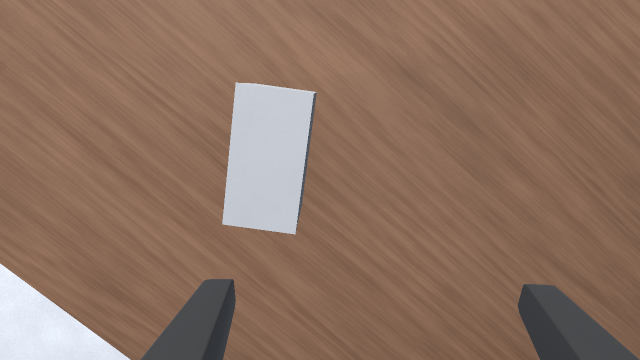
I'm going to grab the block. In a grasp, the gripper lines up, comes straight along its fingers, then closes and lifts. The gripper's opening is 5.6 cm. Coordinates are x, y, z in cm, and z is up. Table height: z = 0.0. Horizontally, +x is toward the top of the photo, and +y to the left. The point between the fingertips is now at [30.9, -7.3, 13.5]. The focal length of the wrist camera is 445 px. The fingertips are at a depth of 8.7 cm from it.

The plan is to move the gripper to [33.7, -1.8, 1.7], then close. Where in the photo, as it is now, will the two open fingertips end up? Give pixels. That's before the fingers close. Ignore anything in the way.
[165, 112] and [290, 113]

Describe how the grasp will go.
A finger hits the block on the way in.
